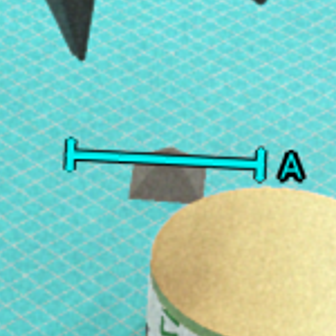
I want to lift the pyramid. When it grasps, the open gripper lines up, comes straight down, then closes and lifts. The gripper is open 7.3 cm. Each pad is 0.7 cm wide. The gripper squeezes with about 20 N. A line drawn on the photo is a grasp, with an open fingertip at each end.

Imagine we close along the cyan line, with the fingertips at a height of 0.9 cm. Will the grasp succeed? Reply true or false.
false
